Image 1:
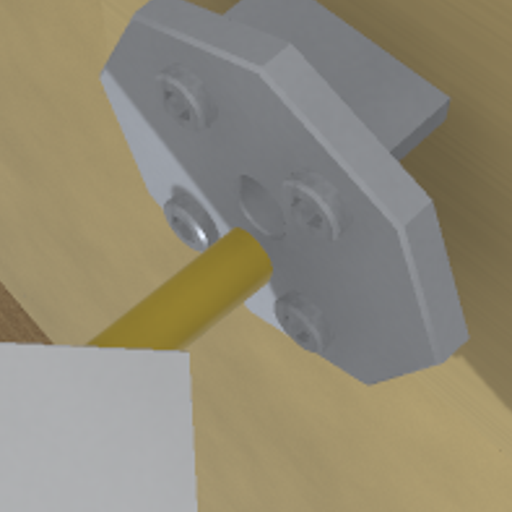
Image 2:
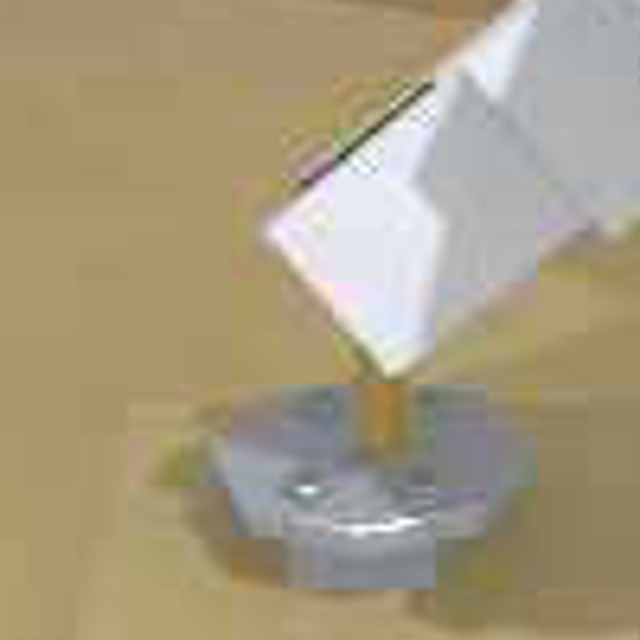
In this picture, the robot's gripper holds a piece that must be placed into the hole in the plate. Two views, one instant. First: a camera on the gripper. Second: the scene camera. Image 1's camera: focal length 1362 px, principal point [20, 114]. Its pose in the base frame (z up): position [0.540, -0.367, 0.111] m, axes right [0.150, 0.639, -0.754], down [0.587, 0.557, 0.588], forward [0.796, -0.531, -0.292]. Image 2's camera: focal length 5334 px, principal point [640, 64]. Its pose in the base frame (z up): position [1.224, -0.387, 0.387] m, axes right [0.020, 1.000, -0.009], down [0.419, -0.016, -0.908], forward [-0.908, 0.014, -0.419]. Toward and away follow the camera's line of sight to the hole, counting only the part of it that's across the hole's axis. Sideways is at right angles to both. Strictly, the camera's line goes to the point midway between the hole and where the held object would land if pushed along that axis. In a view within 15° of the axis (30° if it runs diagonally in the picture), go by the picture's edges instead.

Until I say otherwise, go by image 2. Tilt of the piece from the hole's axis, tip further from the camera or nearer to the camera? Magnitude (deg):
1.1 deg nearer
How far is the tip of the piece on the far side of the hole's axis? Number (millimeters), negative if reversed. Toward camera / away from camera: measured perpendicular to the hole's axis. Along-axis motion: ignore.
-3.5
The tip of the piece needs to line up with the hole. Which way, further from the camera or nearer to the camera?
further
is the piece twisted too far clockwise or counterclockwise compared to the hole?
clockwise
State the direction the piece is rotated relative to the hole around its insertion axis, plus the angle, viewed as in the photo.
clockwise, 8.1°
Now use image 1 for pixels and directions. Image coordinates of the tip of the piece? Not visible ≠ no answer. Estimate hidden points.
[250, 255]
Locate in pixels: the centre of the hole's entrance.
[259, 207]
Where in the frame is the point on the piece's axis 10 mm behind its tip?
[163, 324]
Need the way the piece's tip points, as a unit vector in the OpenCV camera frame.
[0.78, -0.55, 0.28]
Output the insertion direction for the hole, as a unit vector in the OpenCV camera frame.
[0.75, -0.59, 0.29]
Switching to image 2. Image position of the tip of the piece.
[384, 441]
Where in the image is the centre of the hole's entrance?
[375, 445]
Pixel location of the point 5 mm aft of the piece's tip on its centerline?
[381, 405]
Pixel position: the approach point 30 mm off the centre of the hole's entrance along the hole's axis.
[368, 230]
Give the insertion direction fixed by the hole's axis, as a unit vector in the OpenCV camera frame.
[0.01, 0.91, 0.42]
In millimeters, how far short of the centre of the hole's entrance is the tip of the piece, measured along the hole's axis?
2.5 mm
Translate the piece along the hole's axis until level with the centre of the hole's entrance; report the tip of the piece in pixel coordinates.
[385, 459]
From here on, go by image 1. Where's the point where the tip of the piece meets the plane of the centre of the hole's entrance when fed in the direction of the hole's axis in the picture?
[271, 237]
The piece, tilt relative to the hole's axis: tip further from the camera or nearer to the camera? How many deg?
0.1 deg nearer
